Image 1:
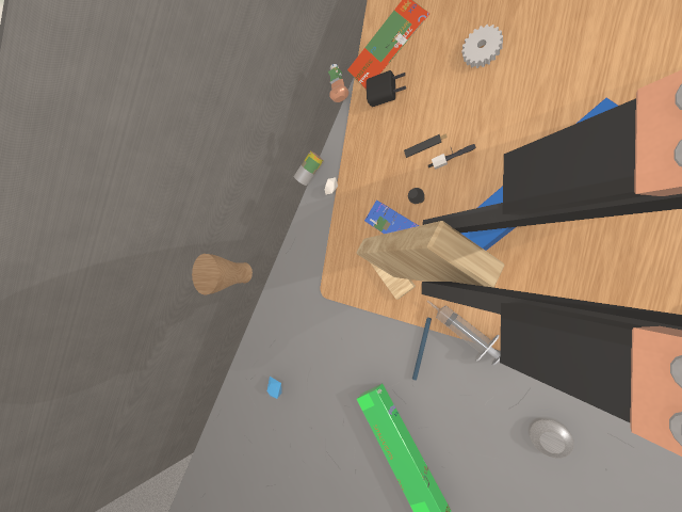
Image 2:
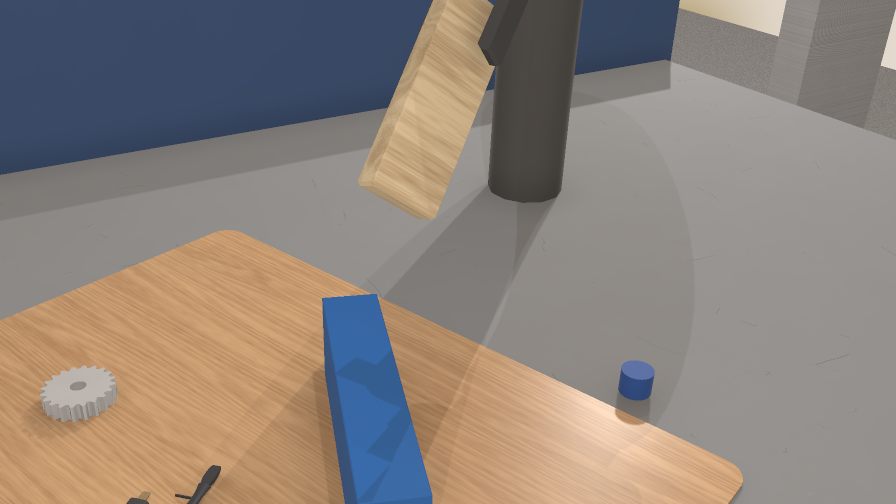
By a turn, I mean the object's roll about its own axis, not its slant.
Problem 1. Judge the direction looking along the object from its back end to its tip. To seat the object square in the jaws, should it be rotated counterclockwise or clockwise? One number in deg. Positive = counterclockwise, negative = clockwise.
30
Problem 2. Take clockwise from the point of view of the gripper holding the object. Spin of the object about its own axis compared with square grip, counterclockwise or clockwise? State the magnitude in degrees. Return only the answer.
clockwise, 30°
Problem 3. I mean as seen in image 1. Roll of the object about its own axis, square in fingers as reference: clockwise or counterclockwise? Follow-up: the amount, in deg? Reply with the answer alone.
clockwise, 30°
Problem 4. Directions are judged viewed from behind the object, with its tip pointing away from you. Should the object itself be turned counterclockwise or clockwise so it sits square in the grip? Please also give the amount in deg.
counterclockwise, 30°
